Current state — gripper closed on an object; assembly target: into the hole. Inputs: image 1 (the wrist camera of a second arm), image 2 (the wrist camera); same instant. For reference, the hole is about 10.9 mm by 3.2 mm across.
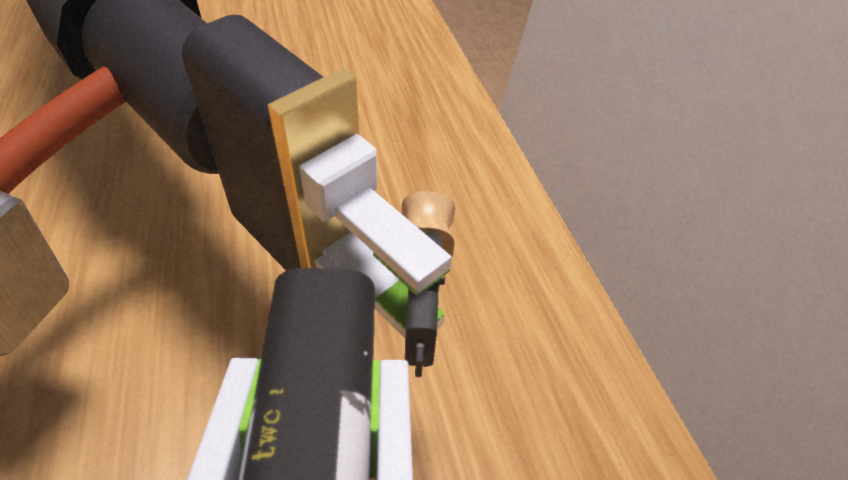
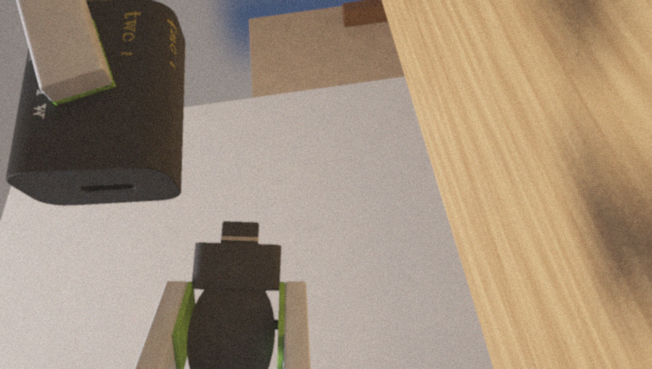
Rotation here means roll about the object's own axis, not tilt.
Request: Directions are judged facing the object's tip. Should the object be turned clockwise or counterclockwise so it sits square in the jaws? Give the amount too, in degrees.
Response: 0°
